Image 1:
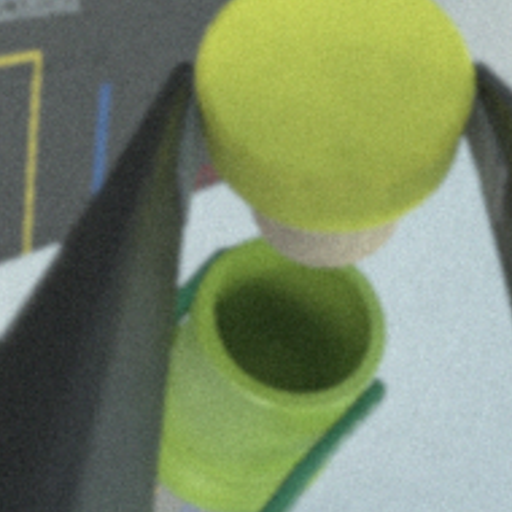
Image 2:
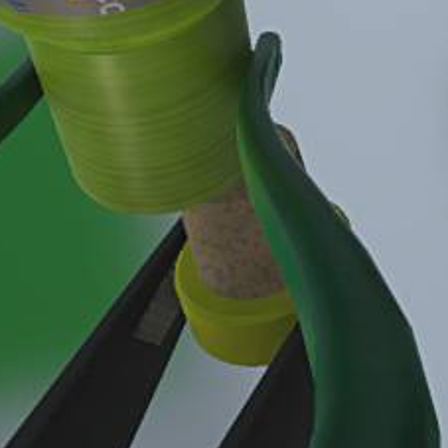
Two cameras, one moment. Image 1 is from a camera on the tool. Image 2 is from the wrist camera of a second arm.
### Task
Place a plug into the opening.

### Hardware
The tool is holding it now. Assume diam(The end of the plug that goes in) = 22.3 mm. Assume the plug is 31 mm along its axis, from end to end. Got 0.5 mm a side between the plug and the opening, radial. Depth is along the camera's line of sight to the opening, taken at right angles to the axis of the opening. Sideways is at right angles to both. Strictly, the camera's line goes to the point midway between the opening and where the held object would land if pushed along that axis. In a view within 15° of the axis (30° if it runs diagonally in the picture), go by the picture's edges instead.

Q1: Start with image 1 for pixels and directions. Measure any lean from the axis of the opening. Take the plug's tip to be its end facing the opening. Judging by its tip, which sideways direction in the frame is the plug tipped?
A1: Right
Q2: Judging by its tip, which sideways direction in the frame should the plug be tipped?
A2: Left
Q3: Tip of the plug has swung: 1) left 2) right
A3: 2
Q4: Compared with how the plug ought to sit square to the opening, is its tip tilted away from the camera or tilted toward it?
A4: Away from the camera
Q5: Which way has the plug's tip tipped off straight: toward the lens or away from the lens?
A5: Away from the lens, by 10°.
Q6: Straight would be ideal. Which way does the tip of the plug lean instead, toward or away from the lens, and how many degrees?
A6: Away from the lens, 10°
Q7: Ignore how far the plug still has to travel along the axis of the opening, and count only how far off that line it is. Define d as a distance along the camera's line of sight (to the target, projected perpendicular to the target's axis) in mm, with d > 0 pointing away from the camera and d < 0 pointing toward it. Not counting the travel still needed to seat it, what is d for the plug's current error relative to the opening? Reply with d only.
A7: 9.9
